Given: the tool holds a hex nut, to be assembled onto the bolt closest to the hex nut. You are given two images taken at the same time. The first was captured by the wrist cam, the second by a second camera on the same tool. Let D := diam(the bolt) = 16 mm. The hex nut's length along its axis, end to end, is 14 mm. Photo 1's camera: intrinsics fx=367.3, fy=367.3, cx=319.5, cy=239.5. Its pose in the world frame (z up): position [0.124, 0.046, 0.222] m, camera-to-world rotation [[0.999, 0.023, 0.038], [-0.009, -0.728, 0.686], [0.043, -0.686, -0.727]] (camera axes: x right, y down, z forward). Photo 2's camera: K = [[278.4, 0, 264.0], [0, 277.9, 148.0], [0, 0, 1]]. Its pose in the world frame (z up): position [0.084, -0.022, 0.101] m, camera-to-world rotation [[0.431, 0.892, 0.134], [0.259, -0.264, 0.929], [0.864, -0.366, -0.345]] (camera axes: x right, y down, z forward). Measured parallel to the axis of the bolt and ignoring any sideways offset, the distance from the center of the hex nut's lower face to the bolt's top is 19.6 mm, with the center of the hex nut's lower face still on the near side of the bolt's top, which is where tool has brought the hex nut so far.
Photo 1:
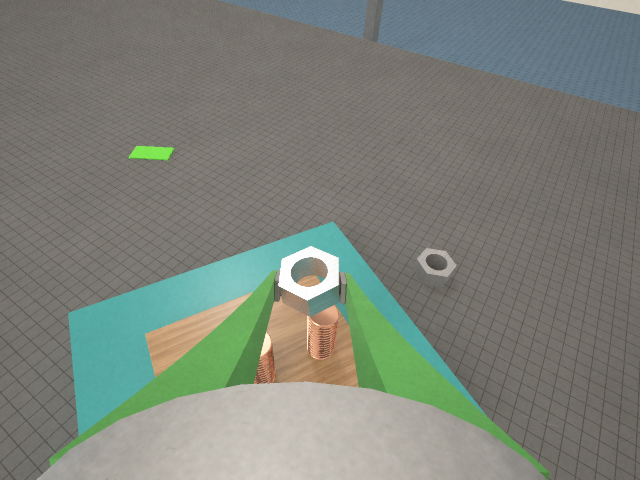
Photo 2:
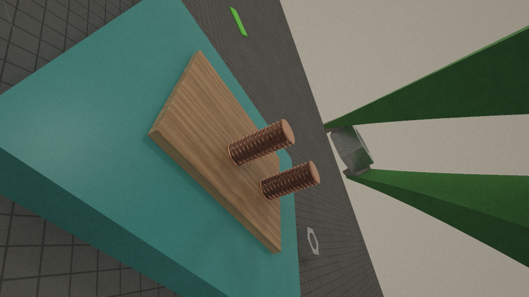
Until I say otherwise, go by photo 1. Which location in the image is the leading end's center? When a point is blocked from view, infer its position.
(311, 289)
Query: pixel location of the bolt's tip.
(323, 312)
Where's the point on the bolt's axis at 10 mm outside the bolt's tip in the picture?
(324, 301)
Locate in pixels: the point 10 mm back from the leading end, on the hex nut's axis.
(309, 276)
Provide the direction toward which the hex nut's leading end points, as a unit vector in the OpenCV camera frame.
[0.07, 0.67, 0.74]
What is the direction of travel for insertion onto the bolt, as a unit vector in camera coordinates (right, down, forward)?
[-0.04, 0.69, 0.73]
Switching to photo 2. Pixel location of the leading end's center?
(341, 151)
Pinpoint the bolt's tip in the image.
(315, 171)
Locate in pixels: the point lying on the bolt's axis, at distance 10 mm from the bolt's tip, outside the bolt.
(330, 166)
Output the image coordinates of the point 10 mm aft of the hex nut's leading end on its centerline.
(356, 143)
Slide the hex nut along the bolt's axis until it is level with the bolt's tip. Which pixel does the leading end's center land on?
(311, 162)
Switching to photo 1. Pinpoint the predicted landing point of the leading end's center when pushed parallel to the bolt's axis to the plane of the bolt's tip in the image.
(310, 312)
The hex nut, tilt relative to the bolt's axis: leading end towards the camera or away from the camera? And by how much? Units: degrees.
away, 1°
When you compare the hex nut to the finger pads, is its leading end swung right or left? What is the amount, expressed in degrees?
right, 7°
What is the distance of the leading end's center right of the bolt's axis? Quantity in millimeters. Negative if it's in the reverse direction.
-6.4
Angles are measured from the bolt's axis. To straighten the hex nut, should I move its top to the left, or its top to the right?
Top to the right
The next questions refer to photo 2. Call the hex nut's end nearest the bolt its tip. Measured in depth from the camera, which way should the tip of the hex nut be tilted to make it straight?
Toward the camera
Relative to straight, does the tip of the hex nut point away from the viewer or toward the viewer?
away
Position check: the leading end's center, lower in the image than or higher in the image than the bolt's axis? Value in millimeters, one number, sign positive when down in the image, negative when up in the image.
-6.2
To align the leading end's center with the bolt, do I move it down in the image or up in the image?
down
